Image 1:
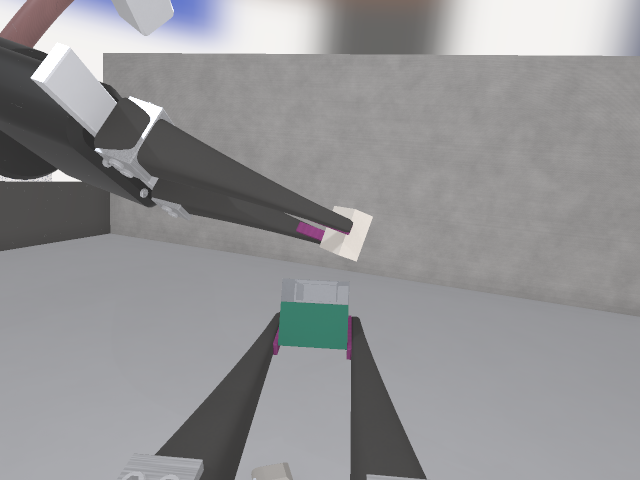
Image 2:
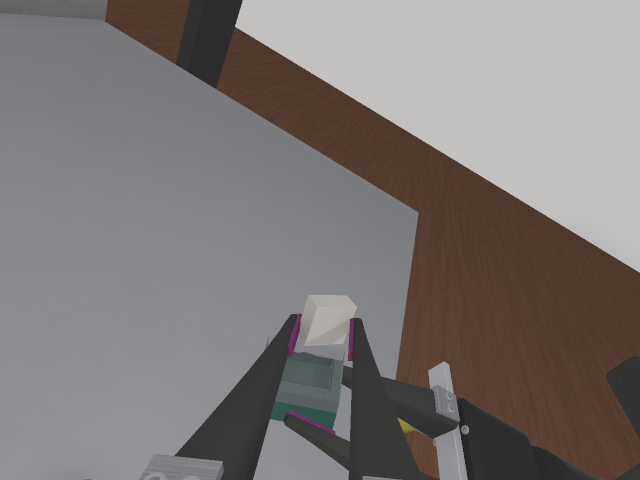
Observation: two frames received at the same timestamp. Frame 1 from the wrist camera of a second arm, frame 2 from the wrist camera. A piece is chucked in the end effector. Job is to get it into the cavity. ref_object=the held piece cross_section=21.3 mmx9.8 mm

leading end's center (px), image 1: (337, 253)
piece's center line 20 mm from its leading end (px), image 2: (332, 303)
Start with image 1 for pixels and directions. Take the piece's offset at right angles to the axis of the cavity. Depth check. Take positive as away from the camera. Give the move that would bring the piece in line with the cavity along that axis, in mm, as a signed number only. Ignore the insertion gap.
+7
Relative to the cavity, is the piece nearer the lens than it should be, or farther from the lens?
Nearer
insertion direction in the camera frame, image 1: [-0.05, 0.98, -0.17]
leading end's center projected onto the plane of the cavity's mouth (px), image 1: (335, 282)
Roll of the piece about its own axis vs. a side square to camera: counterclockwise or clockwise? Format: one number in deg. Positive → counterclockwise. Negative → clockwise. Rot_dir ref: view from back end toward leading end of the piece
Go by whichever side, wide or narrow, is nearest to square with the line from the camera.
28.0
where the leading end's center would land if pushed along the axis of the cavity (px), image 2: (317, 354)
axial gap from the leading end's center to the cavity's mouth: 13 mm
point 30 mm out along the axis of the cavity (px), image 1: (322, 221)
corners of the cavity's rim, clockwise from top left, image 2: (276, 346), (333, 356), (329, 388), (268, 377)
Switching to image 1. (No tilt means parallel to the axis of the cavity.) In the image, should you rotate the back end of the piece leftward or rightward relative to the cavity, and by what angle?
Leftward, 17.2°
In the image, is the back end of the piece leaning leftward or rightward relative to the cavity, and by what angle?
Rightward, 17.2°
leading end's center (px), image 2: (319, 338)
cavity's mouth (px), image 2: (301, 366)
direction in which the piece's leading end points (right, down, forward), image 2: [-0.28, 0.90, 0.34]
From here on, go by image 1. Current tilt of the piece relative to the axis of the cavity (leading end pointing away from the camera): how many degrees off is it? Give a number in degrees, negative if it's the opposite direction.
9.8
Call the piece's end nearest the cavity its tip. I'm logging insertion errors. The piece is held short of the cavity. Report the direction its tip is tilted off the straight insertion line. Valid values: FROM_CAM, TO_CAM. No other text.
FROM_CAM
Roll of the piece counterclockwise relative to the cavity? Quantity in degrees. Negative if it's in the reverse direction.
30.4
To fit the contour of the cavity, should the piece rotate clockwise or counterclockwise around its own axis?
clockwise
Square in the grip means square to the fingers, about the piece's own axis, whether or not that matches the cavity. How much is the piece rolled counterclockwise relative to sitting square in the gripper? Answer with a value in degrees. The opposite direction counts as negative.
31.8
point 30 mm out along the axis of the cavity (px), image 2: (306, 326)
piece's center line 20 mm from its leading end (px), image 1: (351, 213)
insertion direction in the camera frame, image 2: [-0.10, 0.79, 0.61]
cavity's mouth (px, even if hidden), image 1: (319, 282)
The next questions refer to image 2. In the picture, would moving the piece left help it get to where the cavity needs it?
Yes
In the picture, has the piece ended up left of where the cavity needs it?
No
